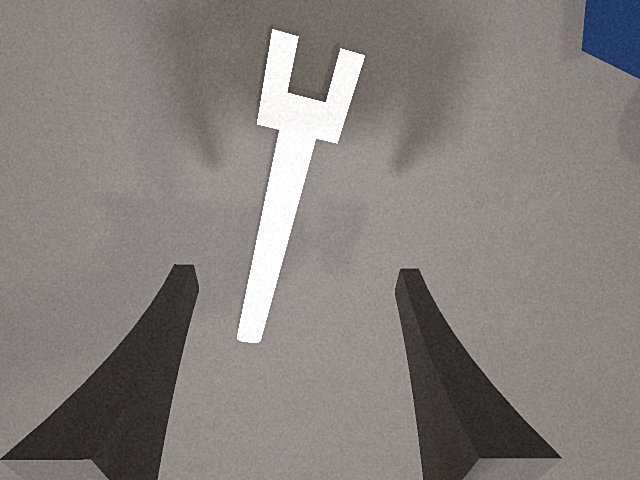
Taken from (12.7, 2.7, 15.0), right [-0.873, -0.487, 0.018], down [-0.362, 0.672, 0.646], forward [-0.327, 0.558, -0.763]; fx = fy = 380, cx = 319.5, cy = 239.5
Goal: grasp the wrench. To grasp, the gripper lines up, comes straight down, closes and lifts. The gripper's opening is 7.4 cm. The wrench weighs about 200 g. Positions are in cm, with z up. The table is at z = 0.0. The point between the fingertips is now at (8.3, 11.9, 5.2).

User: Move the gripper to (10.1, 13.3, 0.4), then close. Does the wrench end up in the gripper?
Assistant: Yes.

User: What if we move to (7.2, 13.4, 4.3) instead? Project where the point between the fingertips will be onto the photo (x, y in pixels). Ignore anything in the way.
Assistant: (303, 293)

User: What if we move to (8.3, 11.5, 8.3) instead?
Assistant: (300, 346)
